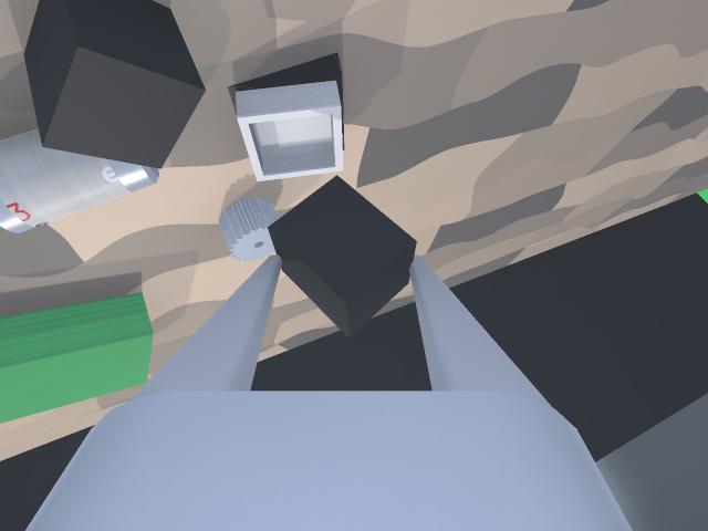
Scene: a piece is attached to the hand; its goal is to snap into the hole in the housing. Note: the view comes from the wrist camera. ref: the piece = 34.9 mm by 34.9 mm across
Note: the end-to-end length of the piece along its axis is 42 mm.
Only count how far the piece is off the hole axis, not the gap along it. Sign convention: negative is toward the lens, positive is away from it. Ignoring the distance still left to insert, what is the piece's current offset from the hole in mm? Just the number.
-2.3

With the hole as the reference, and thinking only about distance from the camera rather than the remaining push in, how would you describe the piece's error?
Closer to the camera than the target

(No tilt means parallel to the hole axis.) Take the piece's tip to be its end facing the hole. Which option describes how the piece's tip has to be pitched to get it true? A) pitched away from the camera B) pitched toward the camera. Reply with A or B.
B

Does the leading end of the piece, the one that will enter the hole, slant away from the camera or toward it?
away

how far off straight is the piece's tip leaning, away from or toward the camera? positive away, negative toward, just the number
+4°

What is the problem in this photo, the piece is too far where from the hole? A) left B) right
B

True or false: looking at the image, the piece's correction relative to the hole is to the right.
False

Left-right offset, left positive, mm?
-1.2 mm

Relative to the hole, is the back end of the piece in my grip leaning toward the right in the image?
Yes

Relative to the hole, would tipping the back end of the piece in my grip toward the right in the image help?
No

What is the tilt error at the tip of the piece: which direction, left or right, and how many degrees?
Left, 35°
